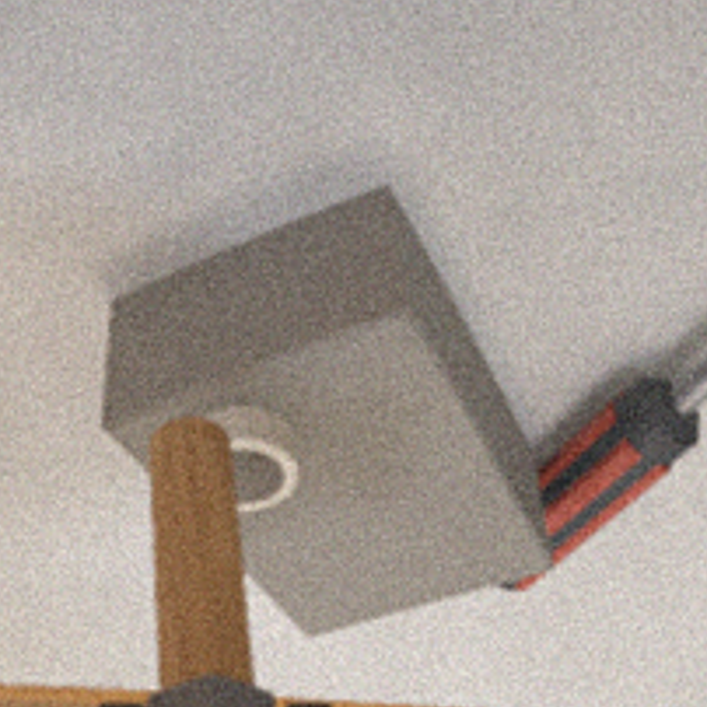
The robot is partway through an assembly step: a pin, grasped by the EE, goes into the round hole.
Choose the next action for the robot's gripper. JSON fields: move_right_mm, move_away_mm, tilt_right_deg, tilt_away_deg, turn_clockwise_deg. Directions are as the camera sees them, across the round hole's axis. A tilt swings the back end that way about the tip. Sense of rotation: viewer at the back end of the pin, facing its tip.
{"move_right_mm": 7.9, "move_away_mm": 18.5, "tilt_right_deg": -4, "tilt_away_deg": 4, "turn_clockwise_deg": 0}
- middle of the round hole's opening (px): (241, 477)
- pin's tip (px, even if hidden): (189, 442)
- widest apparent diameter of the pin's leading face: 71 px
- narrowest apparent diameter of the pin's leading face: 50 px
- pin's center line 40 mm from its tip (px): (205, 667)
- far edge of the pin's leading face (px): (190, 467)
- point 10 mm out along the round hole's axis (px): (242, 526)
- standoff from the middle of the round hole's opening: 9 mm
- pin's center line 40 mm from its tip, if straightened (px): (186, 680)
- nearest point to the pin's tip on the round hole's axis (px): (242, 520)
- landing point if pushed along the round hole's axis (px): (190, 399)
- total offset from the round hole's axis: 20 mm
